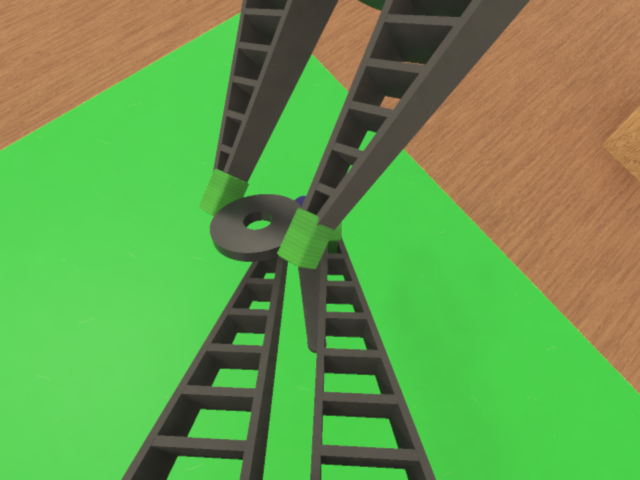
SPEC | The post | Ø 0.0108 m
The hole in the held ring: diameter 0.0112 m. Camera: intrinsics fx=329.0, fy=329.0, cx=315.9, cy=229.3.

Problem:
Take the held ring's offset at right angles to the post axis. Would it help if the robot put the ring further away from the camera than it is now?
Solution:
Yes
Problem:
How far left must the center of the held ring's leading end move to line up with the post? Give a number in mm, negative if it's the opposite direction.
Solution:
-19.9
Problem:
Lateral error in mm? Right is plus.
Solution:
-19.9 mm
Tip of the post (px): (303, 200)
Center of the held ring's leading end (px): (259, 229)
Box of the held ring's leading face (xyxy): [212, 203, 306, 262]
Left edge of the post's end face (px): (295, 201)
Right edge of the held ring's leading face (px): (305, 222)
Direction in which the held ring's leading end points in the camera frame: [0.05, 0.77, 0.64]
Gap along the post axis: 2.6 mm
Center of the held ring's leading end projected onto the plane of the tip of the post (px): (260, 234)
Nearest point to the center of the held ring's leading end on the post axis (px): (303, 195)
